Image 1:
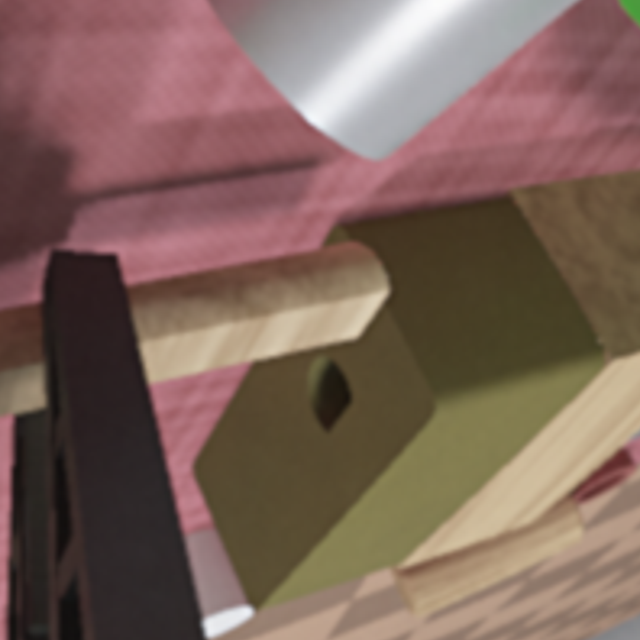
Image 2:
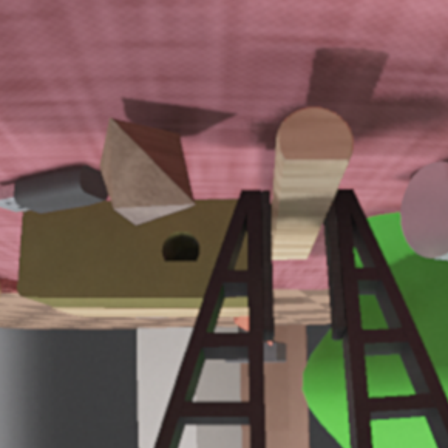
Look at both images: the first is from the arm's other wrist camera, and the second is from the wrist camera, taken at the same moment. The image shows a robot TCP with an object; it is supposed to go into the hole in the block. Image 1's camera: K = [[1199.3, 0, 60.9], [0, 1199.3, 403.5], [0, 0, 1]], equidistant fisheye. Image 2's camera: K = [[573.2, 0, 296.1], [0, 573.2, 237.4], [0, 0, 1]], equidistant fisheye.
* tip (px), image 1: (362, 290)
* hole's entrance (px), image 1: (330, 397)
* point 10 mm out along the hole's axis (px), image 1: (273, 411)
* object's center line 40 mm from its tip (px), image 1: (58, 353)
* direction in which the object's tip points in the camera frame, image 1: [0.93, -0.21, 0.32]
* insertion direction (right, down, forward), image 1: [0.93, -0.21, 0.32]
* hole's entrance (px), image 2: (180, 250)
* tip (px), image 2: (289, 247)
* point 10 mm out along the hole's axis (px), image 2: (176, 243)
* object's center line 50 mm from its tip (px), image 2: (301, 200)
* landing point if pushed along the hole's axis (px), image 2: (287, 254)
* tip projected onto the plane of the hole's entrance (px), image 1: (430, 277)
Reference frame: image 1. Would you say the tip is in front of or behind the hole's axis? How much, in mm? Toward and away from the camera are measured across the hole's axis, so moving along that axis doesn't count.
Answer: in front, 31 mm
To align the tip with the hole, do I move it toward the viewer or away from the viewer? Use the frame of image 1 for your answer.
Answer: away
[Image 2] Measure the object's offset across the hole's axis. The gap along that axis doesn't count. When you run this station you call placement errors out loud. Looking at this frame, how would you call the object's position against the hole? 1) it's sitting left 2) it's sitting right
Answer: 2
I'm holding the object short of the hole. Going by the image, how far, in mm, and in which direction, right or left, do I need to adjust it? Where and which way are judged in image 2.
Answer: 33 mm, left
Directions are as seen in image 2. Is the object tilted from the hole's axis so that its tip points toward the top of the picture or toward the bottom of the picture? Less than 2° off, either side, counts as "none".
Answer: none
